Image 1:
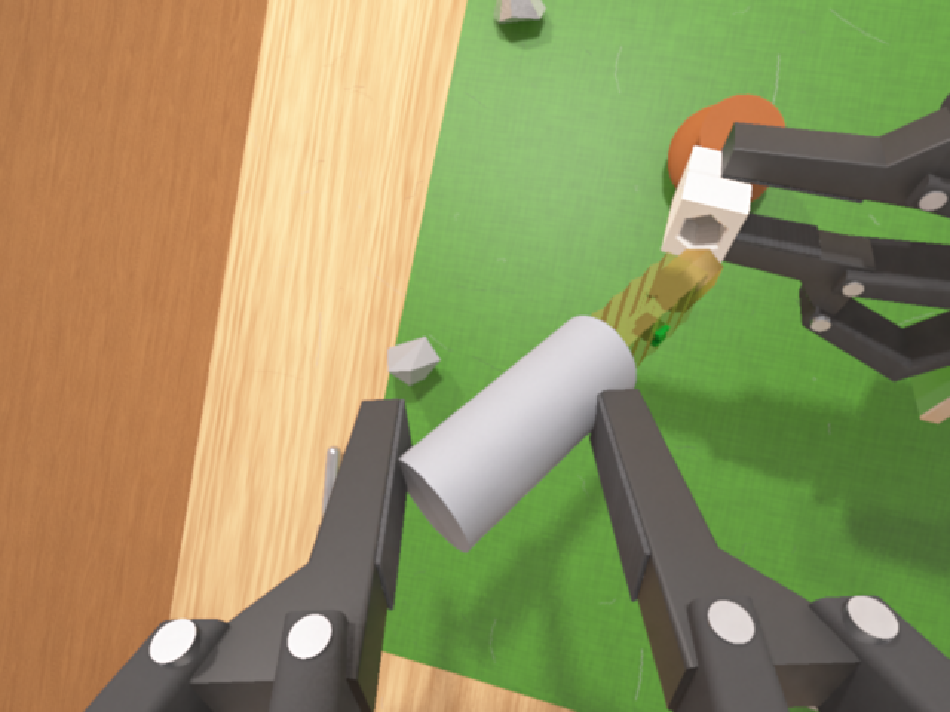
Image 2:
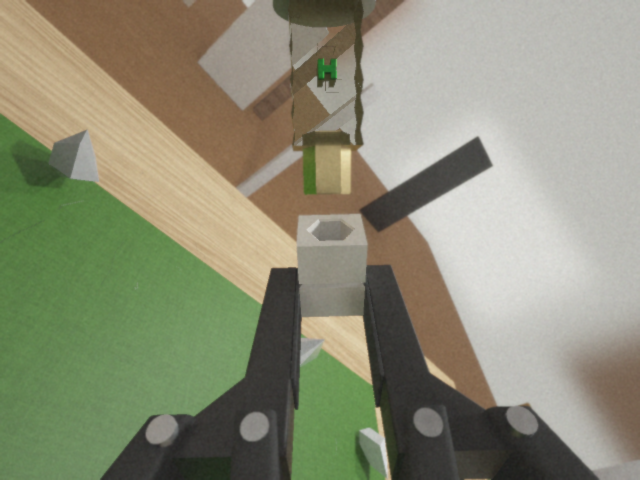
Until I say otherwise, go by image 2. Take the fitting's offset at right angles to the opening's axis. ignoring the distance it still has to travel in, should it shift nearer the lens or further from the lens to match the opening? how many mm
further from the lens, 1.6 mm
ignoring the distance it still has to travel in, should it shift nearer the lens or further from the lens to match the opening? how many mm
further from the lens, 1.6 mm
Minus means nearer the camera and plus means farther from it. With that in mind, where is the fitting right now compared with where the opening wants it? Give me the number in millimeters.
-1.6 mm
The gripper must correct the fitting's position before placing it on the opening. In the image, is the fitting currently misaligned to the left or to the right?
To the left
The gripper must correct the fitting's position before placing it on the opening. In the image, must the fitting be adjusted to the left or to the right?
To the right
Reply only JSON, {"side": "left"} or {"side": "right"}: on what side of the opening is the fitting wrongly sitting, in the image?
{"side": "left"}
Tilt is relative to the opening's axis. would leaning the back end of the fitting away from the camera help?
no
